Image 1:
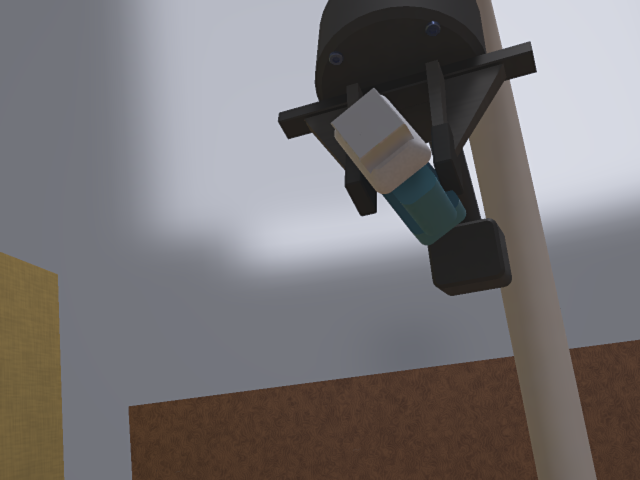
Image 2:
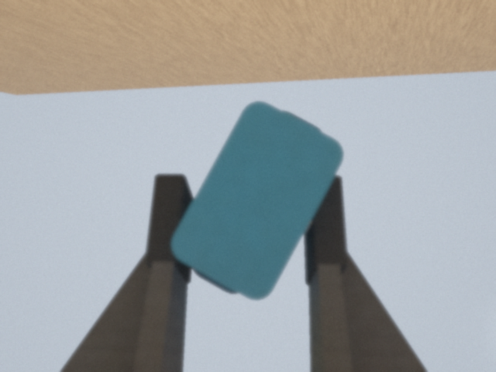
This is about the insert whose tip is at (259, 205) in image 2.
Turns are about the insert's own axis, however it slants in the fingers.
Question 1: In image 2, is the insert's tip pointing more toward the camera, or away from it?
Away
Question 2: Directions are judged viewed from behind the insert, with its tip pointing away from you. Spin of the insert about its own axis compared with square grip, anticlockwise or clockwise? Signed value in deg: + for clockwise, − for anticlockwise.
+28
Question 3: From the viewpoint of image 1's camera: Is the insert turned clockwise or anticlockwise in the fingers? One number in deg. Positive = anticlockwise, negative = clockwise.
+28
